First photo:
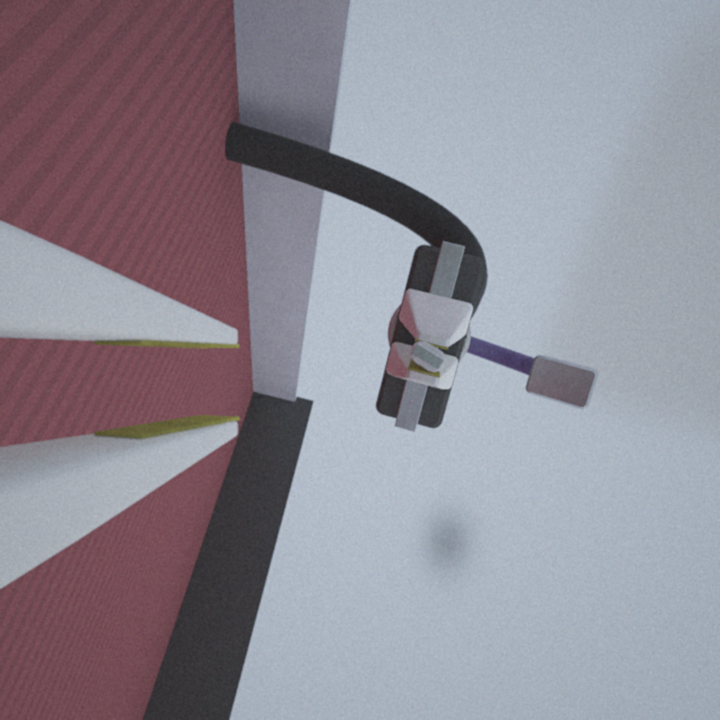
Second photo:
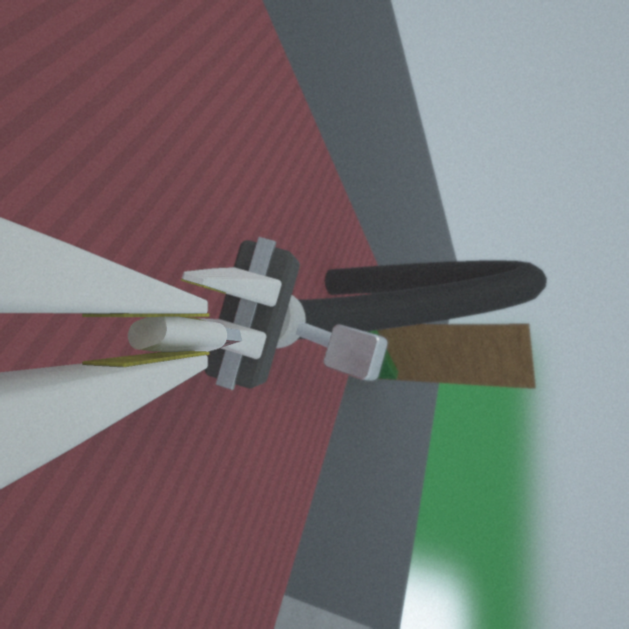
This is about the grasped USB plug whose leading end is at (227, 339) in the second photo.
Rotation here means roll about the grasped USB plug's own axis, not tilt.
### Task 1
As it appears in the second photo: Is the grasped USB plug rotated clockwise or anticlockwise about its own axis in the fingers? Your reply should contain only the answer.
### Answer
Anticlockwise

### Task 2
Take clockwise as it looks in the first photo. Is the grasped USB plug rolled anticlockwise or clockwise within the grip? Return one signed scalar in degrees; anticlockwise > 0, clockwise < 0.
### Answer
-17

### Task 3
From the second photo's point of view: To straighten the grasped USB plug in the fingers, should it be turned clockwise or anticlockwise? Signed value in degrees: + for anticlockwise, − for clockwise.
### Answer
-17
